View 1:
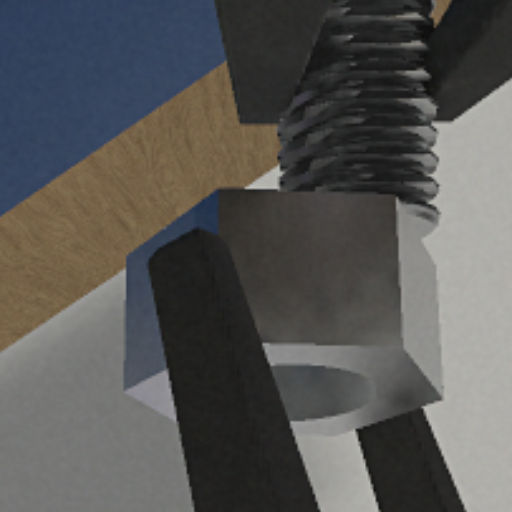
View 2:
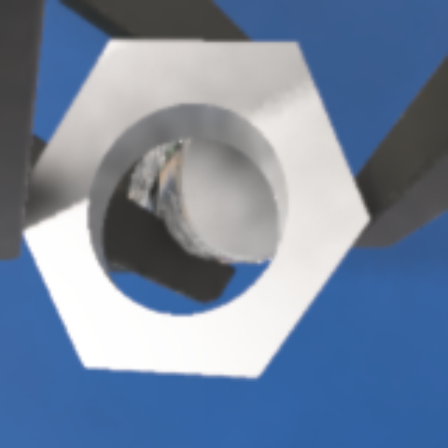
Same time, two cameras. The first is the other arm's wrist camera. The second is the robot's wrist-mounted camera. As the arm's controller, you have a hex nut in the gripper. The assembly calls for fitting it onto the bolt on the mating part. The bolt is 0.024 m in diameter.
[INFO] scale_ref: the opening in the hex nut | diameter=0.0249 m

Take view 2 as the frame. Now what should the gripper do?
Tilt the hex nut's back end 11.9 deg right and 5.1 deg down in the image, pivoting on its leading end. Shift the hex nut 10 mm right and 8 mm up in the image. Then slide it straight on.
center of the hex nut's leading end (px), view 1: (282, 259)
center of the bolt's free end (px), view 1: (358, 233)
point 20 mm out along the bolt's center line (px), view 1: (361, 368)
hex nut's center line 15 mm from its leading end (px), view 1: (284, 358)
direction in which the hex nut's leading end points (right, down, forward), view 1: [0.00, -0.97, 0.24]
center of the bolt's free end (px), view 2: (256, 176)
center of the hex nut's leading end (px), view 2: (189, 233)
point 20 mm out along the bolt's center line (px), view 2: (294, 163)
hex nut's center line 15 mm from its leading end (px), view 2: (186, 218)
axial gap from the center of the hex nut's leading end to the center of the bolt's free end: 5 mm
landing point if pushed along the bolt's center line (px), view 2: (183, 234)
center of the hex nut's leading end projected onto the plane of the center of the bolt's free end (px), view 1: (282, 225)
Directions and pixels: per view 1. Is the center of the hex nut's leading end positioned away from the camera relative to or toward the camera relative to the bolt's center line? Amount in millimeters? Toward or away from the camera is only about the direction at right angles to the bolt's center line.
toward, 7 mm
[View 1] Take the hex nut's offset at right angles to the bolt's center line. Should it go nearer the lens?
No
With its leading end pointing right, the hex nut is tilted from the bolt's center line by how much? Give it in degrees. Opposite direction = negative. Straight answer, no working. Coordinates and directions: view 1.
-0.4
